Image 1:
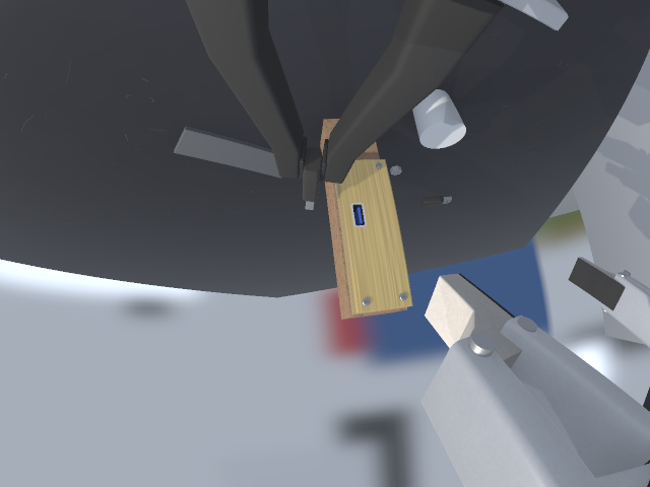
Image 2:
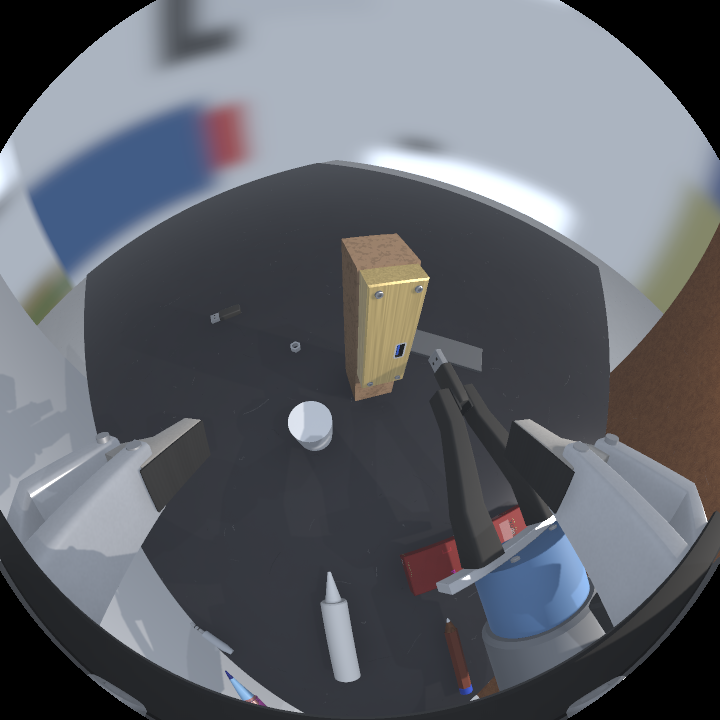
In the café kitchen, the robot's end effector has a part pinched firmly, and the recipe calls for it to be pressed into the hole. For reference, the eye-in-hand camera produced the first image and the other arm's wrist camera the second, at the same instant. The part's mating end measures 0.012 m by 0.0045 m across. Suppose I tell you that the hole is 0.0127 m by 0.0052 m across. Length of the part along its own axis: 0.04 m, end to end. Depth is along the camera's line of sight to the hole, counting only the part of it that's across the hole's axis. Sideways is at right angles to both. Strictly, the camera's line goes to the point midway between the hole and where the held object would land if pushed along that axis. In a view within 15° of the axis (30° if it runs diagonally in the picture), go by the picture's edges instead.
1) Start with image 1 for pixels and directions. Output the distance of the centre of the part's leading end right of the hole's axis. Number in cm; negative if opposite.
-2.80
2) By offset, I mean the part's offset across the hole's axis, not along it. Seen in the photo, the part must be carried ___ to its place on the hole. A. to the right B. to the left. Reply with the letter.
A
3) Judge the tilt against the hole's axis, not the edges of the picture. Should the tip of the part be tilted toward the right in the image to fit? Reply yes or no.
no
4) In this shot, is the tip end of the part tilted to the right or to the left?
It's tilted to the right.
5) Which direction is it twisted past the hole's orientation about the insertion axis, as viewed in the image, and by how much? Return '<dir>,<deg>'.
clockwise,11.0
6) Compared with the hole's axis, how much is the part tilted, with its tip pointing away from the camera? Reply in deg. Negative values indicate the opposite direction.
-1.5
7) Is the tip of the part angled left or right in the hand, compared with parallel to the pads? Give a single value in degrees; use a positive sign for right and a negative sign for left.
1.8
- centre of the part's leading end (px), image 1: (310, 200)
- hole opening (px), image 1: (358, 214)
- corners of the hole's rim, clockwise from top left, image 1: (352, 204), (361, 204), (364, 225), (355, 225)
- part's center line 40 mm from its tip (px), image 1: (312, 158)
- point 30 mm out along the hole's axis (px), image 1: (371, 191)
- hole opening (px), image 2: (399, 350)
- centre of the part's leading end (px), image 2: (433, 354)
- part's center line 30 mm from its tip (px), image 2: (453, 391)
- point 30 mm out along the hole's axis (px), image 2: (418, 391)
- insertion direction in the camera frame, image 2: [-0.27, -0.78, 0.56]
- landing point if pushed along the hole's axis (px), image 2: (432, 352)
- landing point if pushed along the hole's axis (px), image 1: (310, 201)
